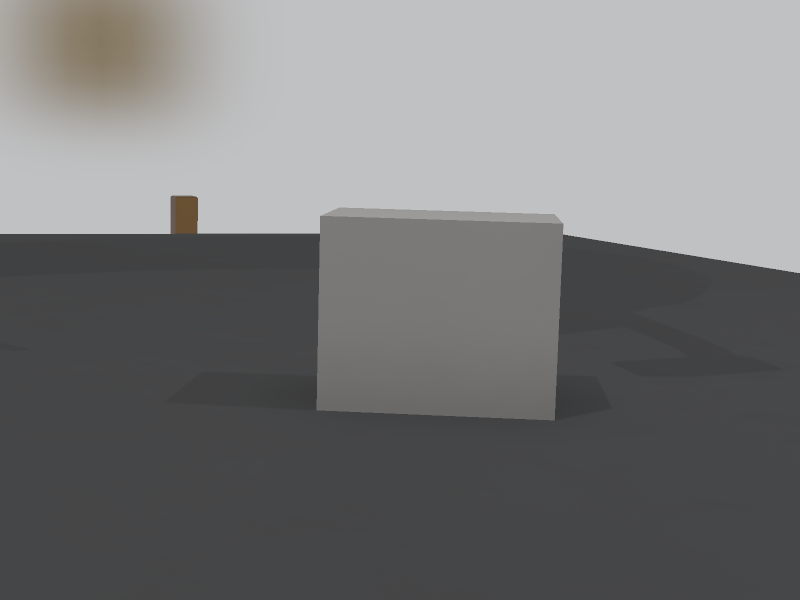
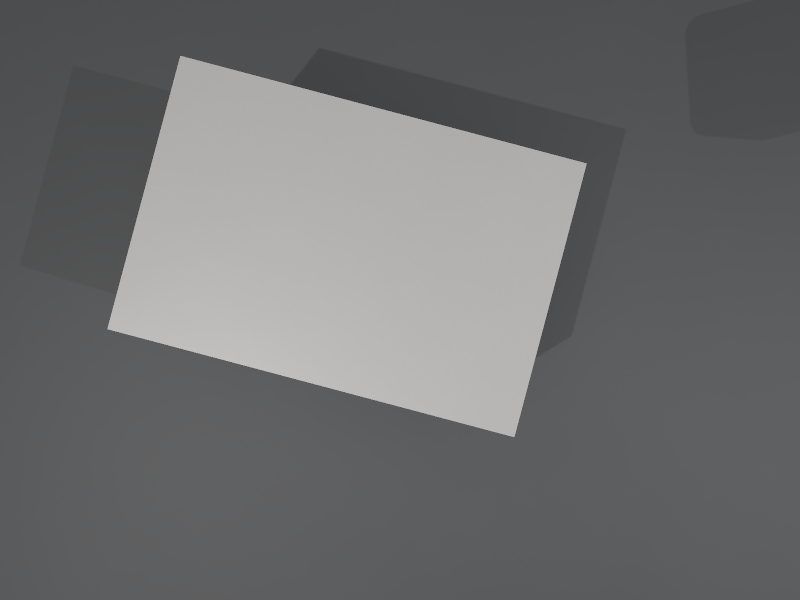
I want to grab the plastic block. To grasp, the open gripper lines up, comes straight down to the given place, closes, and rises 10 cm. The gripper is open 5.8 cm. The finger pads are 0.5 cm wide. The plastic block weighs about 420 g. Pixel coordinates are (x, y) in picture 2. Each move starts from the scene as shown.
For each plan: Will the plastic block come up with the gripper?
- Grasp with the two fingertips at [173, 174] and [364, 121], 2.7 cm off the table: No.
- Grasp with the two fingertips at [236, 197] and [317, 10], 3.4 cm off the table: No.
